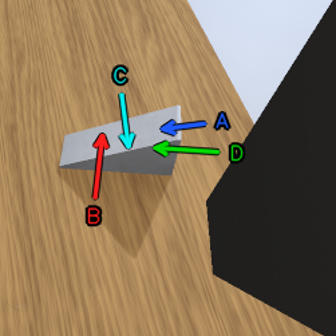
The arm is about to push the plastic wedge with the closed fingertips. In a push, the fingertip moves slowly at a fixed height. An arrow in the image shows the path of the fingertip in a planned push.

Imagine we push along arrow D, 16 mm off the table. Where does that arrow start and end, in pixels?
From (217, 152) to (155, 147)

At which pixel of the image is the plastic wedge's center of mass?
(133, 145)

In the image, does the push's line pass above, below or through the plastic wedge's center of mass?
Through it

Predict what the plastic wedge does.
It slides along with almost no turn.
